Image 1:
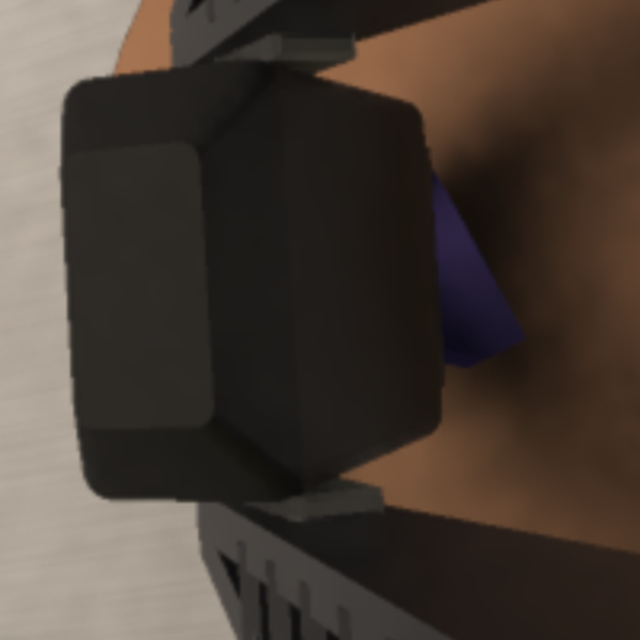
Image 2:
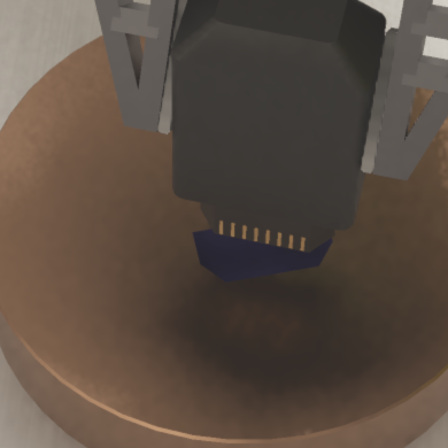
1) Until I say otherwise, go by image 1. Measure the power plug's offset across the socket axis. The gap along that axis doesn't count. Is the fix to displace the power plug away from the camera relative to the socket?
No
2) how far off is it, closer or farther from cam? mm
farther, 0.9 mm
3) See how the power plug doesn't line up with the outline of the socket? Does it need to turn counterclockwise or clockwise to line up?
counterclockwise
